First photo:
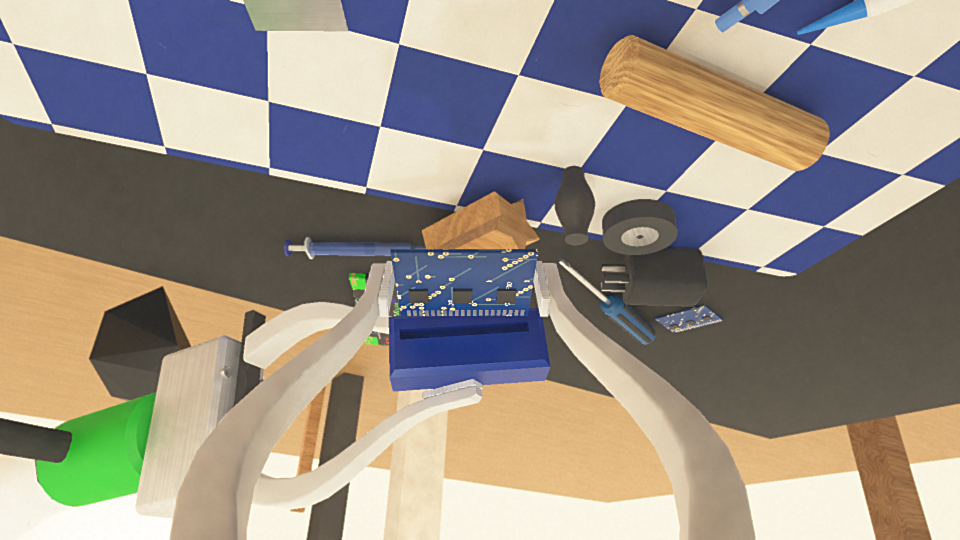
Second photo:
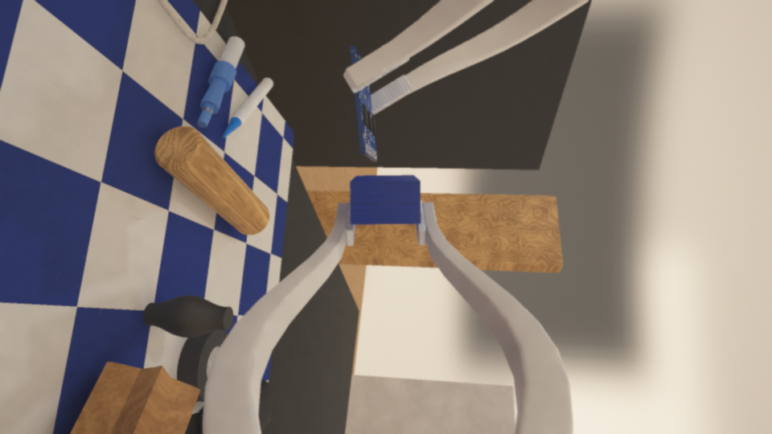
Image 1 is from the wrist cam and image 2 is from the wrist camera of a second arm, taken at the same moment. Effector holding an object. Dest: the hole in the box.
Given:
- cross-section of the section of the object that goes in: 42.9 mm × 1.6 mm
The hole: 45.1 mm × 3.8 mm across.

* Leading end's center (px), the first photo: [464, 314]
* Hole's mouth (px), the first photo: [464, 330]
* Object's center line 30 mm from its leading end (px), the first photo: [464, 262]
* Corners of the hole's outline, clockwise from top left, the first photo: [399, 329], [527, 321], [529, 331], [399, 339]
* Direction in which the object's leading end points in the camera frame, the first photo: [-0.02, 0.58, 0.81]
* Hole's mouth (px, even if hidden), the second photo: [376, 178]
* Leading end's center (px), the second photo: [370, 157]
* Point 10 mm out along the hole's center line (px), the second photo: [376, 152]
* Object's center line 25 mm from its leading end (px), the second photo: [363, 91]
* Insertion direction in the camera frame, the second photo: [0.01, 1.00, 0.02]
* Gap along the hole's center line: 0.80 cm
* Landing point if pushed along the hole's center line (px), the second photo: [370, 179]
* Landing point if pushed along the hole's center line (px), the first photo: [464, 324]
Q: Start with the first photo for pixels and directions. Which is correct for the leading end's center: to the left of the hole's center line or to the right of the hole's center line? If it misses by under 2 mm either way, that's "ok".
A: ok
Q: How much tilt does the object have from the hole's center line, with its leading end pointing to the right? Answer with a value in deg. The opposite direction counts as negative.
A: +1
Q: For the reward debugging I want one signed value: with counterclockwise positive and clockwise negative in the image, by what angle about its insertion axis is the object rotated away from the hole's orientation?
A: -4°
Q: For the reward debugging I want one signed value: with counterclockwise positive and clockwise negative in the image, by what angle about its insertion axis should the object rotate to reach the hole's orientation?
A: 4°
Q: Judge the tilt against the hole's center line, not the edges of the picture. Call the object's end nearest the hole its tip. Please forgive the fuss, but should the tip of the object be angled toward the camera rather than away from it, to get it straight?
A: No
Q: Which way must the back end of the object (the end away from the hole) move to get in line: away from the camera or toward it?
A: Toward it
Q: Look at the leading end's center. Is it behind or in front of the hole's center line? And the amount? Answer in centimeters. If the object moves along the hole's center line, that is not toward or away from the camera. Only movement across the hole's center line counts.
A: Behind, 0.23 cm
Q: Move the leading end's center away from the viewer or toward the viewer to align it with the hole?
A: Toward
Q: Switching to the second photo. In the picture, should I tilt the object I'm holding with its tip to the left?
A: Yes
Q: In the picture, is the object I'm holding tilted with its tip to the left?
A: No
